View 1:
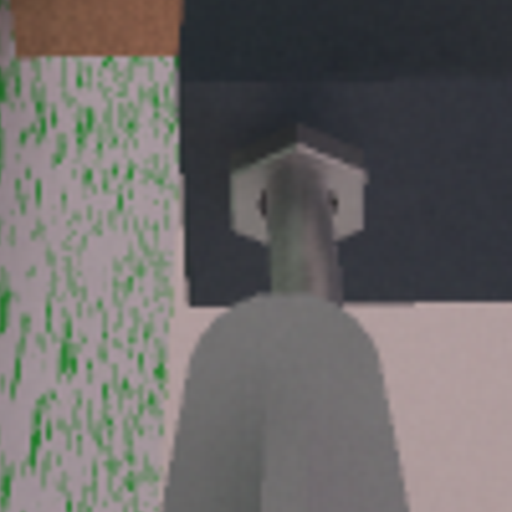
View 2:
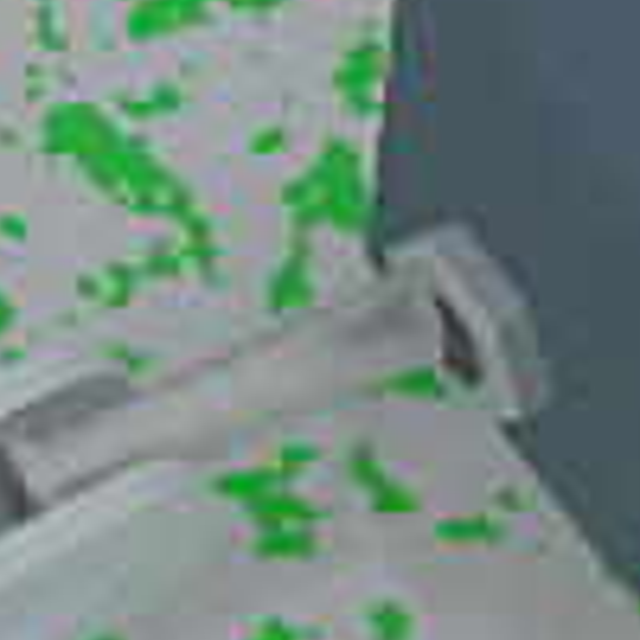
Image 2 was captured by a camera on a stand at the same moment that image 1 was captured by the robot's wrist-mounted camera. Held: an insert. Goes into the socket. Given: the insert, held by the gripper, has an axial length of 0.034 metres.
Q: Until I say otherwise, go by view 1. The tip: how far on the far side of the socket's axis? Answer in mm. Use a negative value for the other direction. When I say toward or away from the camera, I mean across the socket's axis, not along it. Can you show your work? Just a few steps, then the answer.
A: View 1: tip at [297, 189], socket at [298, 204]
View 2: tip at [421, 314], socket at [448, 337]
Let g be the gap along the axis, d the offset away from view 1's camera, and s the offset to the right in view 1
s ≈ -0.1 mm
In view 1 it looks -1.4 mm out along the axis: 0.74 g + 0.67 d = -1.4
In view 2 it looks 0.8 mm out along the axis: 0.94 g - 0.13 d - 0.3 s = 0.8
Solving: g = 0.5 mm, d = -2.6 mm
Final answer: -2.6

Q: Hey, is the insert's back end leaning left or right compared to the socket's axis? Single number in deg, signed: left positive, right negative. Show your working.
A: Tip at [297, 189]
10 mm back along its center line: [303, 262]
If it were straight, that would be at [298, 268]
The difference has a component of 5.7 px right
At about 9.86 px/mm, that's 5.7 / 9.86 = 0.6 mm
Its back end leans asin(0.6 / 10) = 3° that way, so its tip points left
Final answer: -3

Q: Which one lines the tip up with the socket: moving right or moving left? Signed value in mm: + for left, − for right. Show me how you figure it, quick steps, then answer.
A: Tip at [297, 189], socket at [298, 204]
Gap along the axis ≈ 0.5 mm
Pushed straight in, it lands at [297, 185]
Its miss has a component of 0.6 px left
Scale that way ≈ 9.18 px/mm
Offset = 0.6 / 9.18 = 0.1 mm
Final answer: -0.1
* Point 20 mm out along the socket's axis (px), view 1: [300, 373]
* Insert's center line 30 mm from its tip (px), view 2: [59, 478]
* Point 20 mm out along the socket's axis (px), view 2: [220, 472]
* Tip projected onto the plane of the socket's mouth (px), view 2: [427, 311]
